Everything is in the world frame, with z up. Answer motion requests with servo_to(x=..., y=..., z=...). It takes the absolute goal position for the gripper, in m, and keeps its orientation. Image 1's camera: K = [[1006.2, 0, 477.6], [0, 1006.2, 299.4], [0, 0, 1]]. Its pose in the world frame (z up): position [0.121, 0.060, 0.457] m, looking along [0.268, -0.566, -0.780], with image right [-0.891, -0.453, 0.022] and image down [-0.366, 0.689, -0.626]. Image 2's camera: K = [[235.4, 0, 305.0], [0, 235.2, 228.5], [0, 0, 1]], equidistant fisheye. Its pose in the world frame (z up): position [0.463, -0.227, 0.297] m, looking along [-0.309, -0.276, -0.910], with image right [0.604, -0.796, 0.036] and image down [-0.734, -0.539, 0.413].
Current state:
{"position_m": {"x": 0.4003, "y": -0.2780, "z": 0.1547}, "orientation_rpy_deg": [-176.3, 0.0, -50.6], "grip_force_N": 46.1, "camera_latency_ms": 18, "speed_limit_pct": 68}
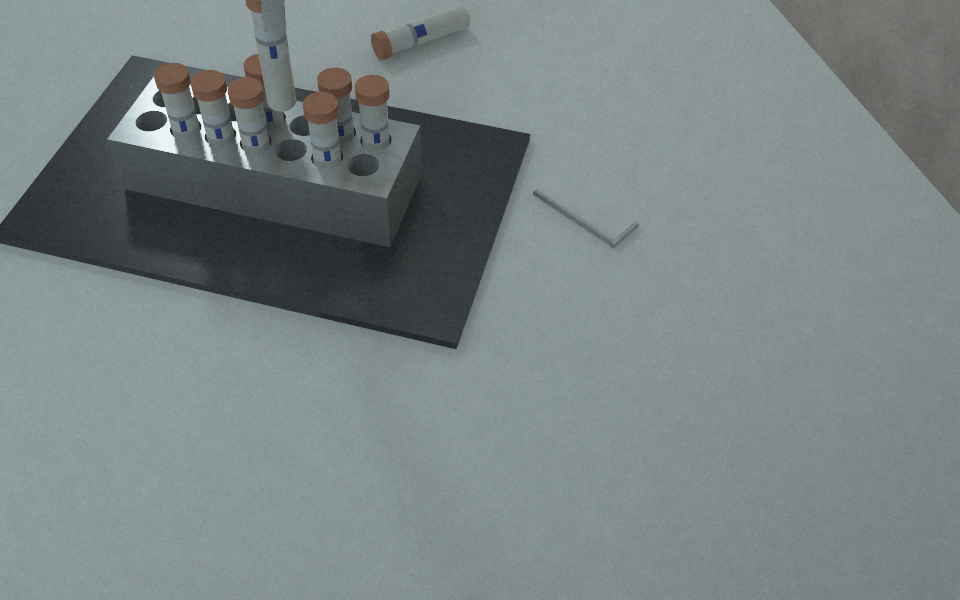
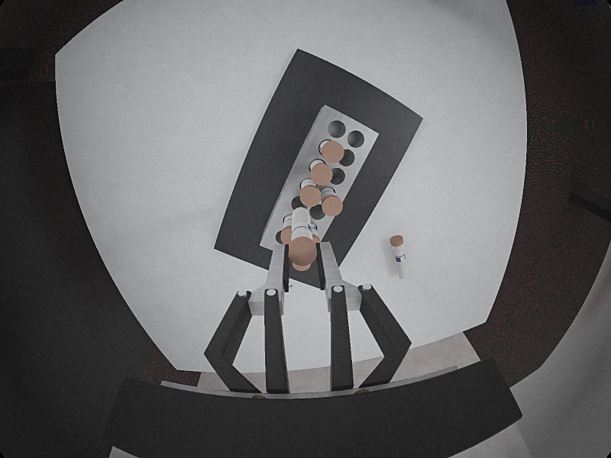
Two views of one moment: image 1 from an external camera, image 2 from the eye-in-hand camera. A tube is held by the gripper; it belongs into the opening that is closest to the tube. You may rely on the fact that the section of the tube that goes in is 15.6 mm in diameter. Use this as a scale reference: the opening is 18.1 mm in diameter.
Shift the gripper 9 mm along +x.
servo_to(x=0.4093, y=-0.2780, z=0.1547)
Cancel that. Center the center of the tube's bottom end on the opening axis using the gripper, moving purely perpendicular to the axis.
servo_to(x=0.3994, y=-0.2779, z=0.1547)
